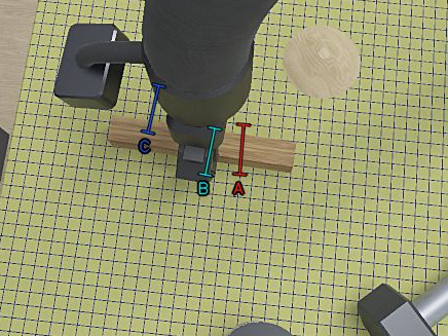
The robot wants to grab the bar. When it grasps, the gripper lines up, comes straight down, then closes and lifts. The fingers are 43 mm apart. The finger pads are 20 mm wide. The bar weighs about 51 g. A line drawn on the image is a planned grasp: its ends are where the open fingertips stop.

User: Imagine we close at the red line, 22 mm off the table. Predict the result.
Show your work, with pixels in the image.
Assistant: Open fingertips: (239, 174) and (243, 124)
Way in: clear.
The fingers overlap it by 3 mm from their tips.
Width at the pads: 22 mm
Once gripped, the pads press on it head-on.
Weight: about 51 g
Center of mass: (202, 144), 34 mm horizontally from the middle of where it's gripped
The pads can hold that.
Answer: It's held firmly, and lifts cleanly.
